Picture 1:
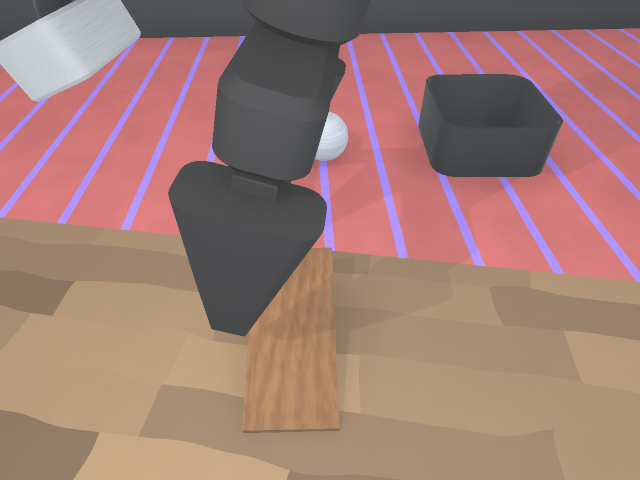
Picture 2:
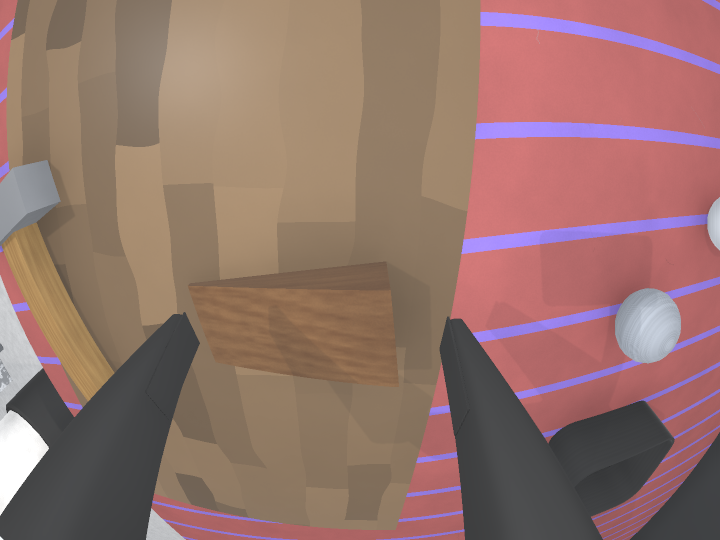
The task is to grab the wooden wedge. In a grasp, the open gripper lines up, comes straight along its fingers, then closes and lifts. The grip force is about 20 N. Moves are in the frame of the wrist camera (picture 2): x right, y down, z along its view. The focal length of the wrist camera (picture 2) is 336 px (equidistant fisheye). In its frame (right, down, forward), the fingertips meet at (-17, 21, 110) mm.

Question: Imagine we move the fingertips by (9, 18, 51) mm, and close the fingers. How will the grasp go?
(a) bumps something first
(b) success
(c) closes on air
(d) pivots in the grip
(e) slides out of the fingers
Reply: a

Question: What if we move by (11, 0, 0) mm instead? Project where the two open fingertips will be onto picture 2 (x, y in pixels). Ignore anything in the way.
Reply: (219, 329) and (473, 332)

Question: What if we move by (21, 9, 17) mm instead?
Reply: (260, 344) and (481, 344)
